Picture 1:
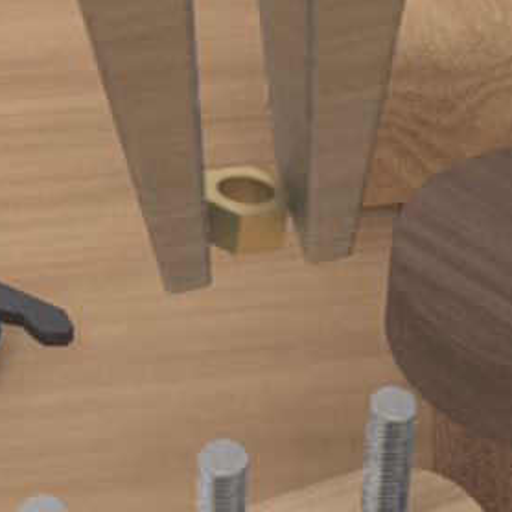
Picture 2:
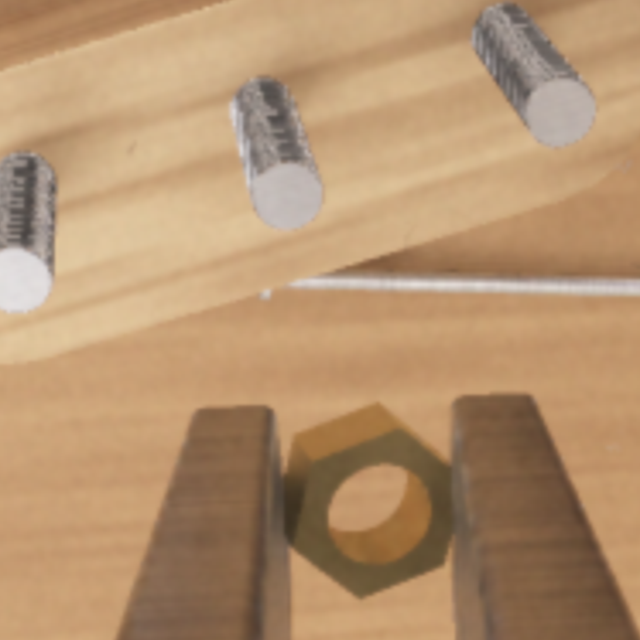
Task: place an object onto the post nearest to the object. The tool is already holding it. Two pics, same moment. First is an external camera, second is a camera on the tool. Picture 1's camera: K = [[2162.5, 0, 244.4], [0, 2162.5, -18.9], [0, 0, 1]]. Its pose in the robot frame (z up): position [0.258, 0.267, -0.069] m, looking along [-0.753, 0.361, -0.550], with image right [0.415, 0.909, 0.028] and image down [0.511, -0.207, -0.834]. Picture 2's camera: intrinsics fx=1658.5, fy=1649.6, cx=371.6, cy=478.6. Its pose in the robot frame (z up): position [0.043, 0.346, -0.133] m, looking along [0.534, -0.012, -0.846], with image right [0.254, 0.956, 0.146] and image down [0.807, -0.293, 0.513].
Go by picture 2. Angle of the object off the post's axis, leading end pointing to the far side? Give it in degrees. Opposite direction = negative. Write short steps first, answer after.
Leading end at (357, 484)
10 mm back along its center line: (403, 547)
If it were straight, that would be at (382, 575)
The difference has a component of 19.3 px to the near side
At about 14.45 px/mm, that's 19.3 / 14.45 = 1.3 mm
Its rear end leans asin(1.3 / 10) = 7° that way, so its leading end points to the far side
Final answer: 7
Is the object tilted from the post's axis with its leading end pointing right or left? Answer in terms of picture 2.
left
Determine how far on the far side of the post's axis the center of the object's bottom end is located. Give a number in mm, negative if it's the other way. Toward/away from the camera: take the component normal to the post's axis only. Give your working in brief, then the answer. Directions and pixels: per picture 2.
Picture 2: leading end at (357, 484), post at (288, 197)
Picture 1: leading end at (239, 231), post at (223, 455)
Let g be the gap along the axis, d the offset away from picture 2's camera, and s the offset to the right in picture 2
s ≈ -0.7 mm
In picture 2 it looks 18.0 mm out along the axis: 0.38 g + 0.93 d + 0.01 s = 18.0
In picture 1 it looks 23.5 mm out along the axis: 0.7 g - 0.66 d + 0.28 s = 23.5
Solving: g = 37.6 mm, d = 4.0 mm
Final answer: 4.0
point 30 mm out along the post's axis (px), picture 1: (229, 262)
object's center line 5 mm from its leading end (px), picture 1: (245, 190)
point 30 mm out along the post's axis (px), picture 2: (336, 368)
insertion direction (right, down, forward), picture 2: [-0.15, -0.51, 0.85]
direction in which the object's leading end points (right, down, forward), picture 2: [-0.27, -0.35, 0.90]
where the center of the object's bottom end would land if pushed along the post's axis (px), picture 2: (292, 245)
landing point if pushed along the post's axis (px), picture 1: (231, 481)
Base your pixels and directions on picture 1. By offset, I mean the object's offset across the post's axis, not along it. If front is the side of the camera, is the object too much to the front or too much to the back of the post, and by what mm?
Too much to the front, 4.0 mm.
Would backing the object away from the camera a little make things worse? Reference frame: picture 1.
No
